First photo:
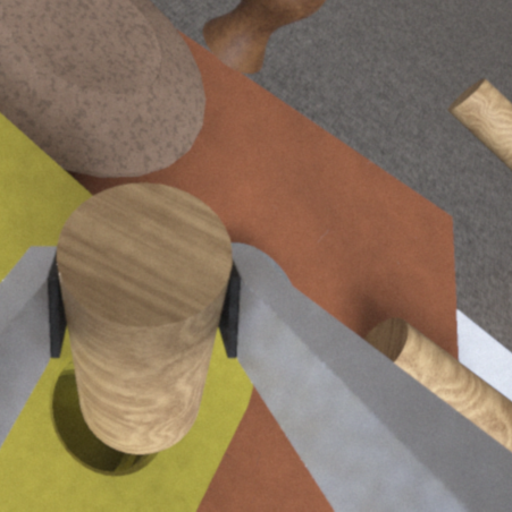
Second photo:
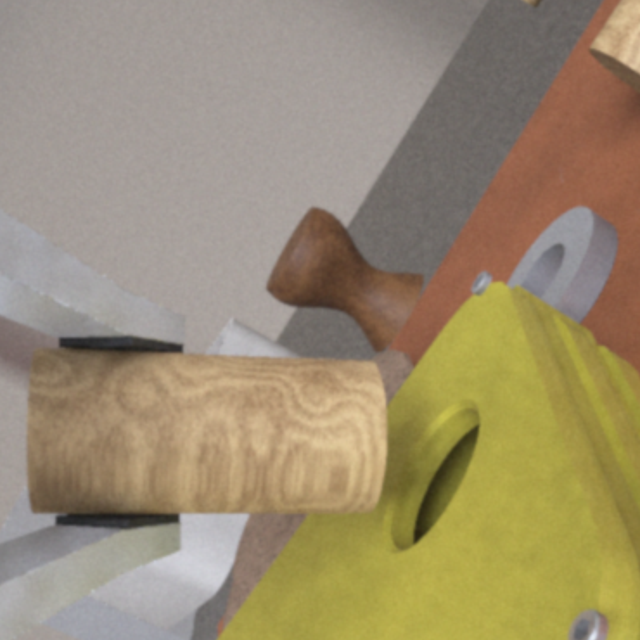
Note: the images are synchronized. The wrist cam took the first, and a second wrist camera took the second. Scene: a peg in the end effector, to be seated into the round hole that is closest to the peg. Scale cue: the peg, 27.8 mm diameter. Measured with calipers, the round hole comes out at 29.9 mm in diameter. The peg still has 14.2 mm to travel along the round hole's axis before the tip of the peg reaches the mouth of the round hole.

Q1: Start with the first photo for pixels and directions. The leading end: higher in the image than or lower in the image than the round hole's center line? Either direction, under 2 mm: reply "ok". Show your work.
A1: Leading end at (139, 392), round hole at (111, 406)
Gap along the axis ≈ 14.2 mm
Pushed straight in, it lands at (113, 409)
Its miss has a component of 2.5 px toward the bottom of the picture
Scale that way ≈ 4.06 px/mm
Offset = 2.5 / 4.06 = 0.6 mm
Answer: ok
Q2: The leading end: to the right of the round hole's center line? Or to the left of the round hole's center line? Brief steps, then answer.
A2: Leading end at (139, 392), round hole at (111, 406)
Gap along the axis ≈ 14.2 mm
Pushed straight in, it lands at (113, 409)
Its miss has a component of 2.5 px to the right
Scale that way ≈ 3.72 px/mm
Offset = 2.5 / 3.72 = 0.7 mm
Answer: right
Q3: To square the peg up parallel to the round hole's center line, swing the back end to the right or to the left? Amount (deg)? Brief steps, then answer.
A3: Leading end at (139, 392)
50 mm back along its center line: (143, 273)
If it were straight, that would be at (273, 306)
The difference has a component of 115.0 px to the left
At about 5.16 px/mm, that's 115.0 / 5.16 = 22.3 mm
Its back end leans asin(22.3 / 50) = 26° that way, so its leading end points to the right
Answer: 26 degrees right
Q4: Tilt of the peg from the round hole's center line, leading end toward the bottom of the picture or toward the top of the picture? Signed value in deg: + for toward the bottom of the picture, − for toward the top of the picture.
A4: 4
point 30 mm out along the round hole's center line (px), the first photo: (171, 366)
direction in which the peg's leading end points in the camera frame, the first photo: [0.00, 0.63, 0.78]
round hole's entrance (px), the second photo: (429, 475)
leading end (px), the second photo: (367, 436)
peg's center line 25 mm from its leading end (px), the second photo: (229, 434)
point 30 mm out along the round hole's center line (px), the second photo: (290, 399)
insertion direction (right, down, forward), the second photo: [0.84, 0.46, 0.29]
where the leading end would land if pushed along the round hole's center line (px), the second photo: (431, 472)
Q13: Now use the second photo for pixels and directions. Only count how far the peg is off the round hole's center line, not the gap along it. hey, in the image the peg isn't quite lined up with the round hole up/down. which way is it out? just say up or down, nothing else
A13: up
